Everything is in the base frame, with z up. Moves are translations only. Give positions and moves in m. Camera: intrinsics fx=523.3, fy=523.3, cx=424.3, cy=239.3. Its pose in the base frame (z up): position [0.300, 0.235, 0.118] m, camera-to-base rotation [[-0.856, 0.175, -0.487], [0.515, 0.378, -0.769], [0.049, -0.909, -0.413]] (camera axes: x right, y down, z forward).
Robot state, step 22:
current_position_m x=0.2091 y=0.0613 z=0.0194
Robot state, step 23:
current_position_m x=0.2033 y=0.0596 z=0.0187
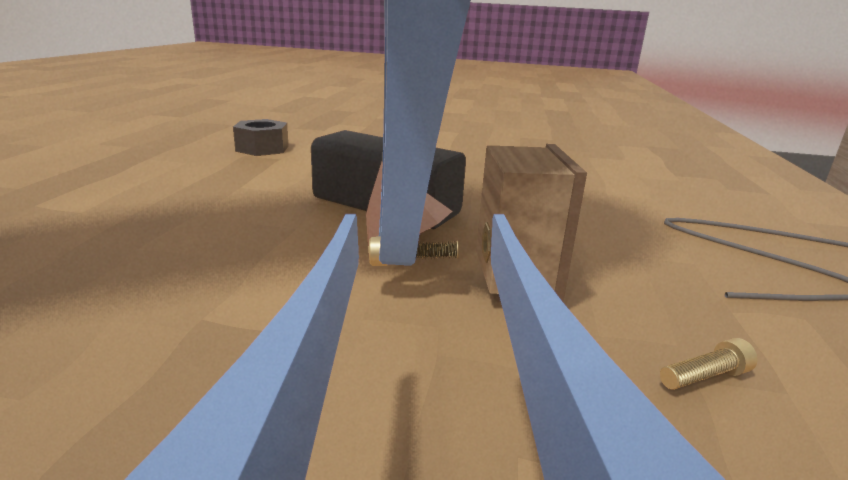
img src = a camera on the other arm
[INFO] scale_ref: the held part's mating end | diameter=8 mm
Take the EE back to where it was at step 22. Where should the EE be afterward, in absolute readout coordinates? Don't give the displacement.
x=0.2091 y=0.0613 z=0.0194
